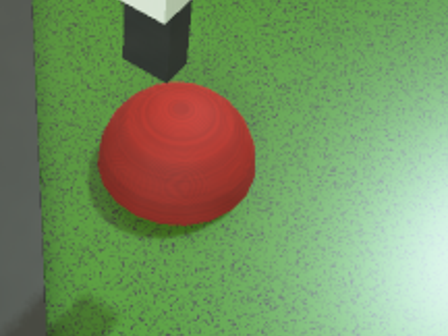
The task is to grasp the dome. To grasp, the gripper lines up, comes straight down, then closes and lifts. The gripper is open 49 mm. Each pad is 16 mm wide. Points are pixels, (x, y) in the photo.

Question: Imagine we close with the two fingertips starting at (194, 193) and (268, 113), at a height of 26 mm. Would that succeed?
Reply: No.
